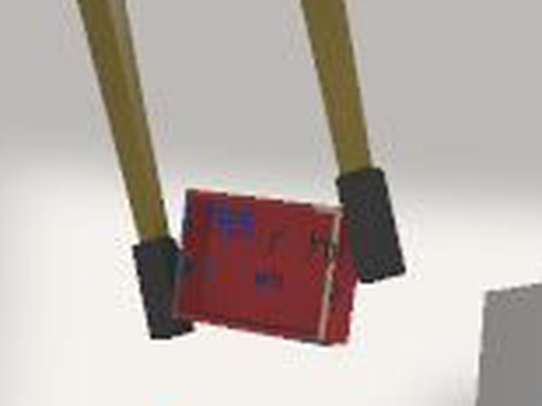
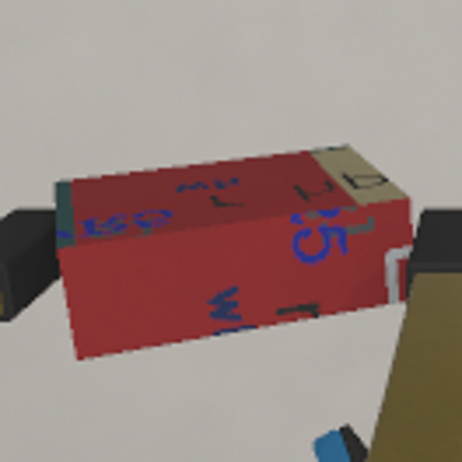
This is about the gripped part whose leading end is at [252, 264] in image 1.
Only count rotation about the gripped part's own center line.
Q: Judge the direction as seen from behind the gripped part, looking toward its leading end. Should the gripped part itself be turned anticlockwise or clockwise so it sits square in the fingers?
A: clockwise
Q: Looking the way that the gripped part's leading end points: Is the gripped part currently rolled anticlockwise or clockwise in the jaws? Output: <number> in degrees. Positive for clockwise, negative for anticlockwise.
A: -22
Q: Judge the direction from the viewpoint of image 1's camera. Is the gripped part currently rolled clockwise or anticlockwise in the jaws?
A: clockwise
